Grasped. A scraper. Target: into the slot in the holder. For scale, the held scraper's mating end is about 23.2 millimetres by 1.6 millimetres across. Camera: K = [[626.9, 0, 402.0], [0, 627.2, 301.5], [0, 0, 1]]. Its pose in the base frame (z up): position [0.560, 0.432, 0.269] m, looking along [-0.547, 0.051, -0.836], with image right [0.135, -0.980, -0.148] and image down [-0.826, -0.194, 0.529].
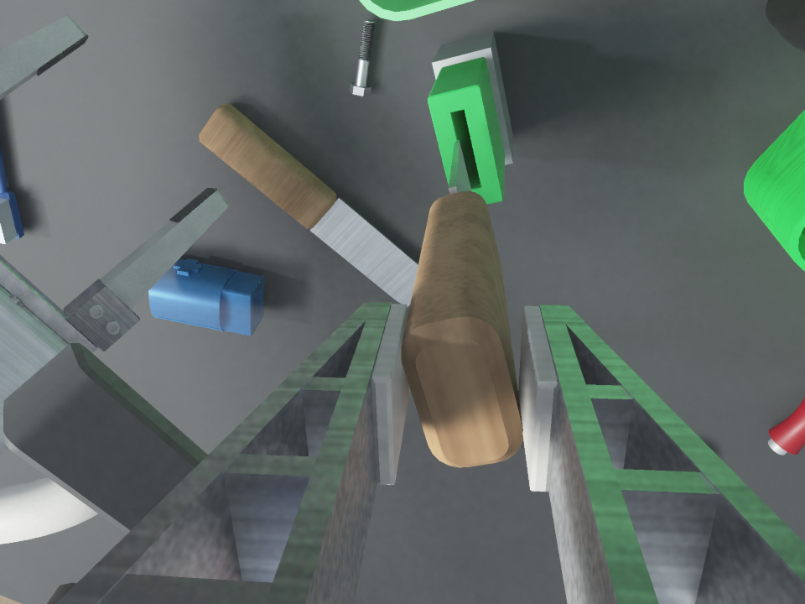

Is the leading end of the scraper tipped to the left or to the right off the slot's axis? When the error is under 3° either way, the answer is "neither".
neither
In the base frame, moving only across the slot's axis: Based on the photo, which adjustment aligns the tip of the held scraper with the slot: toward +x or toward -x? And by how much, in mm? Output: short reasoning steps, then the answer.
Move to the right ≈ -1.3 mm, along [0.02, -1.00, 0.00]
Move further from the camera ≈ -3.9 mm, along [-1.00, -0.02, 0.00]
x: -1.3 × 0.02 + -3.9 × -1.0 = 3.9 mm
=> +x, 3.9 mm
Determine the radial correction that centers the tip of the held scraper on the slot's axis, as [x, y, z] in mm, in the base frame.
[3.9, 1.4, 0.0]
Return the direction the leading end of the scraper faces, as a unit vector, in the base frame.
[-0.15, 0.03, -0.99]
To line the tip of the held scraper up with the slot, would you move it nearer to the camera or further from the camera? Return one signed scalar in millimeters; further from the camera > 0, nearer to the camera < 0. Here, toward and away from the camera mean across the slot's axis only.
-3.9
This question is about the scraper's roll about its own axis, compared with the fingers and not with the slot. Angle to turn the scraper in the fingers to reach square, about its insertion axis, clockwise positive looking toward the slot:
+14°
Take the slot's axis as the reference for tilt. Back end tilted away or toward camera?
toward
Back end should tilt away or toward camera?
away
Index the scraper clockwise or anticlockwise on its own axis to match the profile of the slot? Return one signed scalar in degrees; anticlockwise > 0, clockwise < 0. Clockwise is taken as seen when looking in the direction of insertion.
-1
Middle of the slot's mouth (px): [466, 151]
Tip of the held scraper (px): [466, 175]
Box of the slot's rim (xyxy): [451, 109, 481, 190]
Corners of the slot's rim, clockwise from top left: [451, 112], [464, 109], [481, 187], [469, 190]
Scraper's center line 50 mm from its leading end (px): [465, 223]
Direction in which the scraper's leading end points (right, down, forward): [0.10, -0.41, 0.91]
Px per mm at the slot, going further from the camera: 3.1
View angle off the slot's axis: 19°
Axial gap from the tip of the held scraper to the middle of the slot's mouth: 10.6 mm
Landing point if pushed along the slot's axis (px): [468, 163]
